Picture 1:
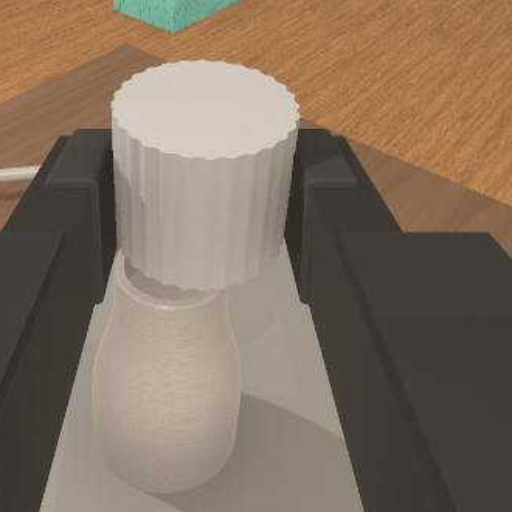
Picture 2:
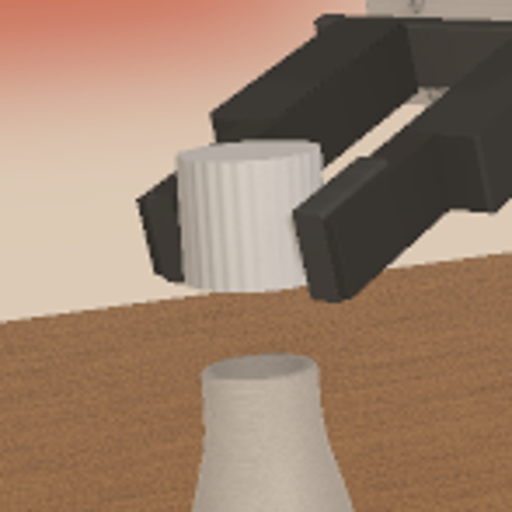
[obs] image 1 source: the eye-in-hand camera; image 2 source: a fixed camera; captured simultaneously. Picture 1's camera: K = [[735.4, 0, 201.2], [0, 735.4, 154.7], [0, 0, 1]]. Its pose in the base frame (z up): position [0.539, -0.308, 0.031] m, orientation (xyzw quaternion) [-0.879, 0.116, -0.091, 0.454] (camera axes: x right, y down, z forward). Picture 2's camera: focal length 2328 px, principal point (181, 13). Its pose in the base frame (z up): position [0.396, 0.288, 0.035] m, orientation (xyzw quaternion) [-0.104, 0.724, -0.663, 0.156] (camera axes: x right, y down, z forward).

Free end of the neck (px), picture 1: (172, 264)
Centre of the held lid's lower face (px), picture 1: (199, 230)
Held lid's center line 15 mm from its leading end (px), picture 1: (202, 169)
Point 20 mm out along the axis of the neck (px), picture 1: (175, 193)
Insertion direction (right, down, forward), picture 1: [-0.05, 0.82, 0.57]
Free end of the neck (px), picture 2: (258, 366)
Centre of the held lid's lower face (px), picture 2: (256, 278)
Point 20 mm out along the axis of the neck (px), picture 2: (251, 278)
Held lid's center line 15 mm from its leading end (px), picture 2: (252, 212)
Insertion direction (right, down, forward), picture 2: [0.09, 0.99, 0.07]
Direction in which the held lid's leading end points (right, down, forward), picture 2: [0.07, 0.99, 0.07]
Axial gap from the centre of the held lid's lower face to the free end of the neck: 18.0 mm
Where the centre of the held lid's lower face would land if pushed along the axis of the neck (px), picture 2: (263, 356)
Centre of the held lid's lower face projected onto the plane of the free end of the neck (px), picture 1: (195, 294)
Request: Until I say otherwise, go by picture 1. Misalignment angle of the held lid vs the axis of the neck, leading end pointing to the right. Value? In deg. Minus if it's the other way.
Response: 1
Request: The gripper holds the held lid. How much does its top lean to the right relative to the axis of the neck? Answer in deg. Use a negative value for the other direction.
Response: -1
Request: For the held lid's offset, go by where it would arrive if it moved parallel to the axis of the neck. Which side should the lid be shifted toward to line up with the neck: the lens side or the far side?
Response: the far side
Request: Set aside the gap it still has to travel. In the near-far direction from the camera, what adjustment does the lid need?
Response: Move it farther from the camera.
